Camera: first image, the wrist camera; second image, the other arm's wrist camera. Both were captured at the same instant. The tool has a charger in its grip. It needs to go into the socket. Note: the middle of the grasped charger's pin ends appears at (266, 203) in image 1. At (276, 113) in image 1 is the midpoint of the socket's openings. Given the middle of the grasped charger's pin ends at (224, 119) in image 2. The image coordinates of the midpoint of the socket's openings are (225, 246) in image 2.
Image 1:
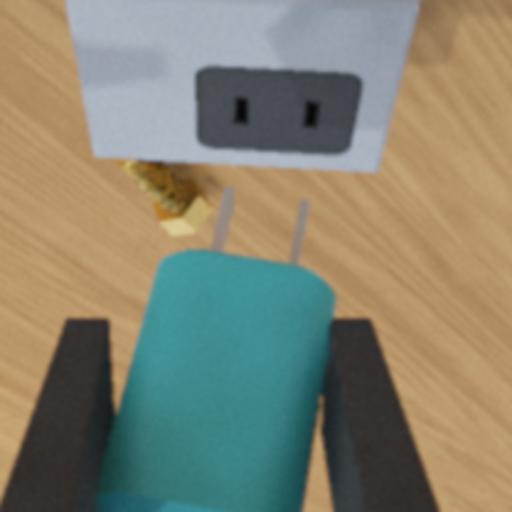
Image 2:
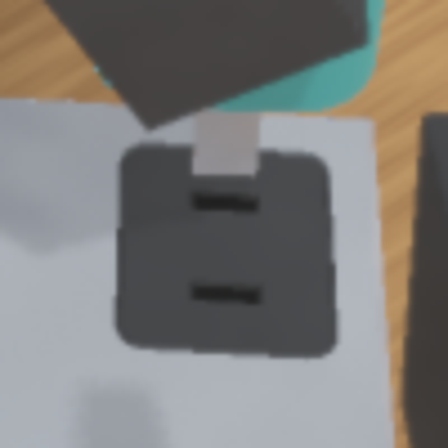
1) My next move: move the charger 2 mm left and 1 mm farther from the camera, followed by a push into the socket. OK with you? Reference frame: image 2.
No. That move goes the wrong way. Tilt the charger's rear end 2° right and 8° farther from the camera, pivoting on its tip. Shift the charger 2 mm right and 1 mm farther from the camera. Then push it straight in.

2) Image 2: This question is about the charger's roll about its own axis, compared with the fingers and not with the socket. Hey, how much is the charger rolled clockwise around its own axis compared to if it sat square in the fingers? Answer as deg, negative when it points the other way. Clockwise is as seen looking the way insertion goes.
0
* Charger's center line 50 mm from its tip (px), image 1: (207, 480)
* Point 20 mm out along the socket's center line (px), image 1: (271, 205)
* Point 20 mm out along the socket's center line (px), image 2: (243, 120)
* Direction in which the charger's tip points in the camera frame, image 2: [0.00, 0.60, 0.80]
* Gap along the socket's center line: 21 mm
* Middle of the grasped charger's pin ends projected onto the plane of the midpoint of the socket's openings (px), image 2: (206, 251)
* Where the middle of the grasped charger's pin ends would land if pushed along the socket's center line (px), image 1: (272, 105)

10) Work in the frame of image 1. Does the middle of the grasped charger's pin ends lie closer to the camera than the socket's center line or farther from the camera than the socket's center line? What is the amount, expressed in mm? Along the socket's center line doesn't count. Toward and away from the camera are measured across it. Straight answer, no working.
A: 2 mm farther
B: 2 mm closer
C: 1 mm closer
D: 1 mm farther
B

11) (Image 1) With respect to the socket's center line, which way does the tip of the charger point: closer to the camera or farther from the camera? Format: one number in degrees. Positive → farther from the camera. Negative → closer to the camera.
3

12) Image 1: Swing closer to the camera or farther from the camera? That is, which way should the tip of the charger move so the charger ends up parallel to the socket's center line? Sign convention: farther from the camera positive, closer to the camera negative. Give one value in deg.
-3
